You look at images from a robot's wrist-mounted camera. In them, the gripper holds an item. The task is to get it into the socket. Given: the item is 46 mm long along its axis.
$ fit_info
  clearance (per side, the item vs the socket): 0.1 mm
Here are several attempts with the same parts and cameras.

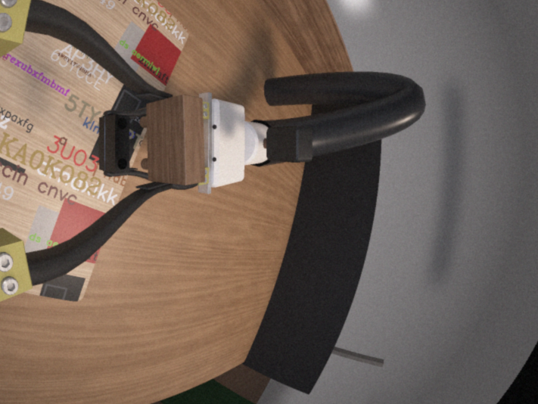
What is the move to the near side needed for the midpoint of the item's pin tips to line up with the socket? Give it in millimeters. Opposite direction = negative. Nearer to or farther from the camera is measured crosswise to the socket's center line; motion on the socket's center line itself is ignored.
9.5

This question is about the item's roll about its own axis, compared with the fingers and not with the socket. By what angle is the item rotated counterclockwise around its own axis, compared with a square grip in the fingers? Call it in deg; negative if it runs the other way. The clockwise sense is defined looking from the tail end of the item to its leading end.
0

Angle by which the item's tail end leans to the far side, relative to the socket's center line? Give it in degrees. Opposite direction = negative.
-1

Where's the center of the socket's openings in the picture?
(122, 143)

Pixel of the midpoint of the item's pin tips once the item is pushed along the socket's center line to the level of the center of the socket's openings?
(133, 143)

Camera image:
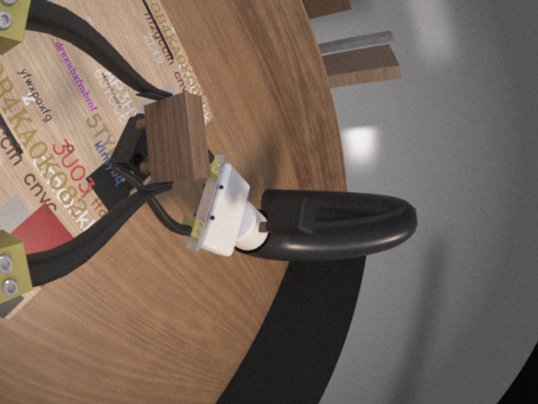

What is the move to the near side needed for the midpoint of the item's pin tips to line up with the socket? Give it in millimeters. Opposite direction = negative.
-5.7

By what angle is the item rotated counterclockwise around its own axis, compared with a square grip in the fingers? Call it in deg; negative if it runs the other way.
0

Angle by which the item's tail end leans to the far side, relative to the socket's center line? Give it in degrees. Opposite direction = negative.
4

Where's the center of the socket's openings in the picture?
(145, 141)

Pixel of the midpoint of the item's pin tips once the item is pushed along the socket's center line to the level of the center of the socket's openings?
(139, 146)

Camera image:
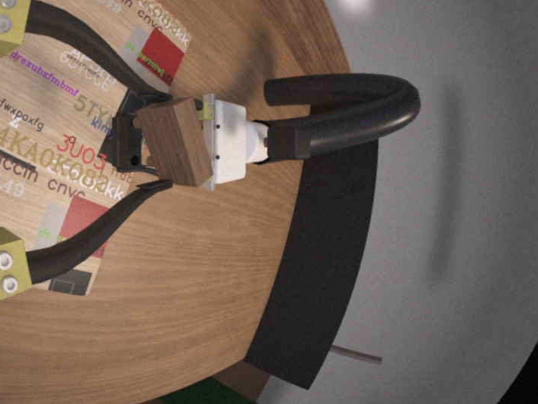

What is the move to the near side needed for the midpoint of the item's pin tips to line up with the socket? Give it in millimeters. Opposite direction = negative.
-5.7

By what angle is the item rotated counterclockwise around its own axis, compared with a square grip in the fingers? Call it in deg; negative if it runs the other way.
24

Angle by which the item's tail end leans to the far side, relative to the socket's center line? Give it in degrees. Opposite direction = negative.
0

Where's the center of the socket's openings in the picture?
(135, 141)

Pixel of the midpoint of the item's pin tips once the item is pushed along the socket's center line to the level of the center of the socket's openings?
(128, 142)

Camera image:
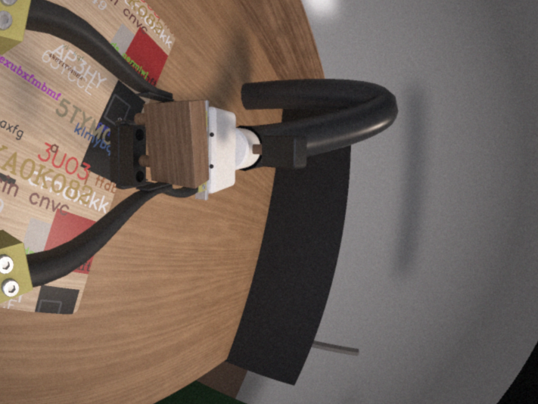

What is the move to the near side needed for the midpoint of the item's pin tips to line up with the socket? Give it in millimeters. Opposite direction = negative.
-1.2

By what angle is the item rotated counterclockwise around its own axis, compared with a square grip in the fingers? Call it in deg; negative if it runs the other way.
11

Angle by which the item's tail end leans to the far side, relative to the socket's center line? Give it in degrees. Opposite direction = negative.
1

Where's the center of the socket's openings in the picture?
(139, 155)

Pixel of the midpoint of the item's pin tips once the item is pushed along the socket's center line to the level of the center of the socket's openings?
(138, 140)

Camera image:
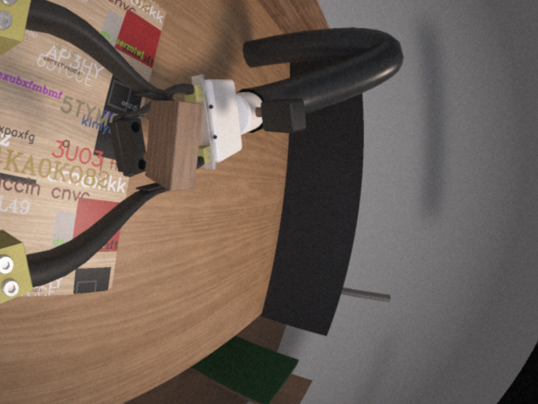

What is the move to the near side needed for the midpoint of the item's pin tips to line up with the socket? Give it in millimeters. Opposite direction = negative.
-2.1

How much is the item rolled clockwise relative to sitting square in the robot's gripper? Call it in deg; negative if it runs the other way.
1

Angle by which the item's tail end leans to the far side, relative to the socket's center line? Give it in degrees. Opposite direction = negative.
-17

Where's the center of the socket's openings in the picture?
(138, 145)

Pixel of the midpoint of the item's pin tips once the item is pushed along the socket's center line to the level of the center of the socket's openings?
(136, 136)

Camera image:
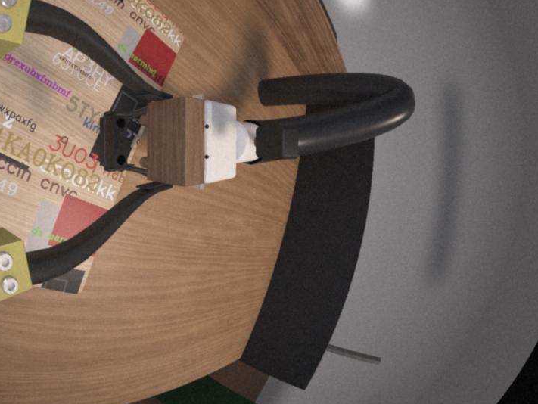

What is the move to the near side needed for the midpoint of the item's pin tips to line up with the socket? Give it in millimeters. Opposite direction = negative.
0.0

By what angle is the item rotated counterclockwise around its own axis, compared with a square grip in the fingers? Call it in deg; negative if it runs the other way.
0

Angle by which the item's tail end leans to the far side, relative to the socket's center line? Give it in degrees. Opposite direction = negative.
0

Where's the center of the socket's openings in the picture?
(121, 141)

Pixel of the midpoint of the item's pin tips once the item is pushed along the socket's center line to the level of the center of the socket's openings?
(121, 141)

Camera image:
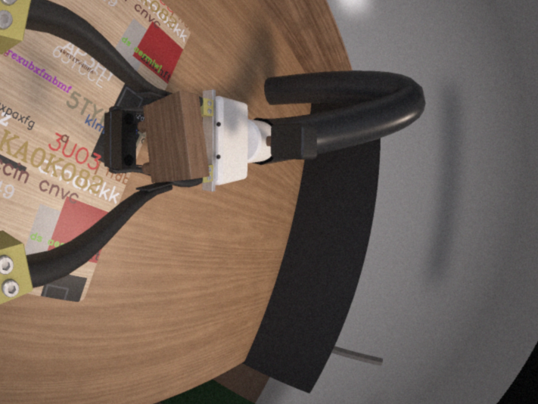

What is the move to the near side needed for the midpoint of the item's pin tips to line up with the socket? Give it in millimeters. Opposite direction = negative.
6.9

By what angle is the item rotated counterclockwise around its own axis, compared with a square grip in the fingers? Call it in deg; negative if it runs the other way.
0

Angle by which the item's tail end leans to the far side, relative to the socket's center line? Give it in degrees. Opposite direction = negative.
0

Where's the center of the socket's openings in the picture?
(128, 139)

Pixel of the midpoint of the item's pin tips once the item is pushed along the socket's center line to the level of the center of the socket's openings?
(137, 147)

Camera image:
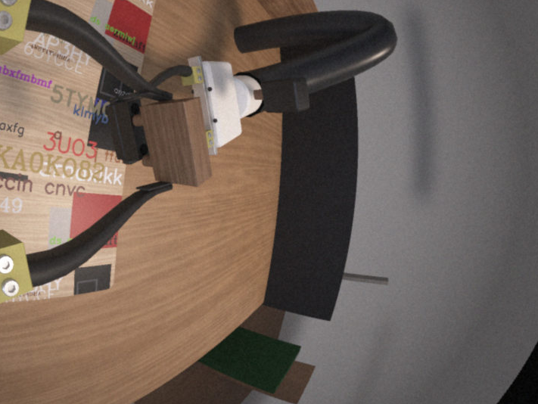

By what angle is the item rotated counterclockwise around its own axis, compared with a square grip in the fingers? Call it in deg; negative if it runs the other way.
17

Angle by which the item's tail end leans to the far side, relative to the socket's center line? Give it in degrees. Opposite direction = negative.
1

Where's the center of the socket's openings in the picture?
(139, 129)

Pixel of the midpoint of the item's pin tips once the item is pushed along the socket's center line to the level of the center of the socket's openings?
(140, 141)
